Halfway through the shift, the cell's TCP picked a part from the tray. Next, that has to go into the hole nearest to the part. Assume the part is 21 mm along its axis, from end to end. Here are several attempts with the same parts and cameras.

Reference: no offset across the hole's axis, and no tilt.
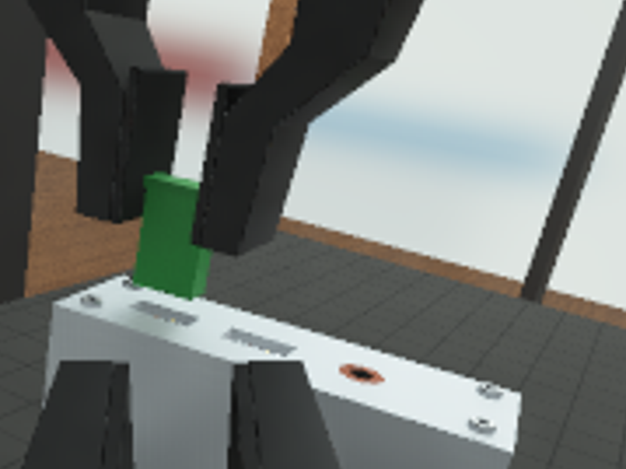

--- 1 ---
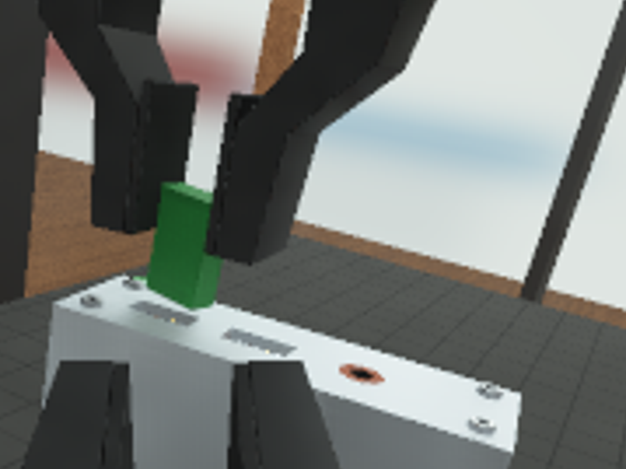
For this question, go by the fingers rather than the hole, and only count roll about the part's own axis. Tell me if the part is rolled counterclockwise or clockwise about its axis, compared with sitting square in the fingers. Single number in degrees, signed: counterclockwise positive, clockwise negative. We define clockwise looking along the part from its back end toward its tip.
-17.3

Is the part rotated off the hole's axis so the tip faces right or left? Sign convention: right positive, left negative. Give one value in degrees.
-1.2

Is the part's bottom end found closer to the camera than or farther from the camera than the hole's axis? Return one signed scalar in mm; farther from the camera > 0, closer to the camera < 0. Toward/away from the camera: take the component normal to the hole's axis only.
+1.0

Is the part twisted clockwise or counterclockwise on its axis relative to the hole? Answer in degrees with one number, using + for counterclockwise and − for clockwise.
-17.2
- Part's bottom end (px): (178, 297)
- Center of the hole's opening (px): (164, 312)
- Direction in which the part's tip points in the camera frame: [-0.17, 0.89, 0.42]

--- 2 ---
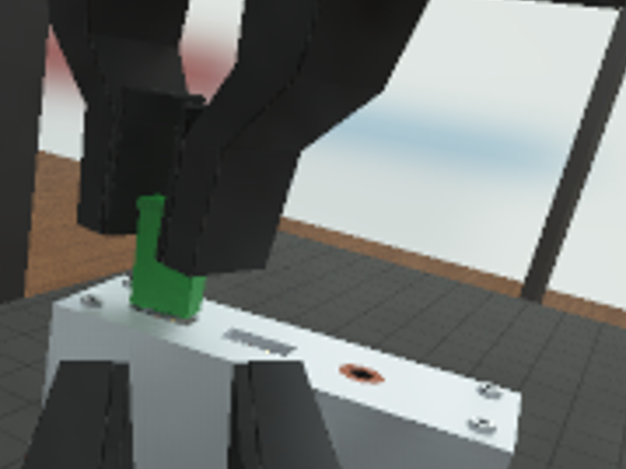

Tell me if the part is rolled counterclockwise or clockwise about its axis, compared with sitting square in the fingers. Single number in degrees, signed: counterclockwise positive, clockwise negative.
+20.8

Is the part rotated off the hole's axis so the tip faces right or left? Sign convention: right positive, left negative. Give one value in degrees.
+1.8

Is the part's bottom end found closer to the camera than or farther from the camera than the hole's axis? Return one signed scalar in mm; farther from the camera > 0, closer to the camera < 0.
-0.1

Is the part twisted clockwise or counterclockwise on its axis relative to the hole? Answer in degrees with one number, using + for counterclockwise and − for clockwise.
-0.5
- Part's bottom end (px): (164, 308)
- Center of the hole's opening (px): (164, 312)
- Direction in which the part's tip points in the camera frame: [-0.12, 0.92, 0.38]
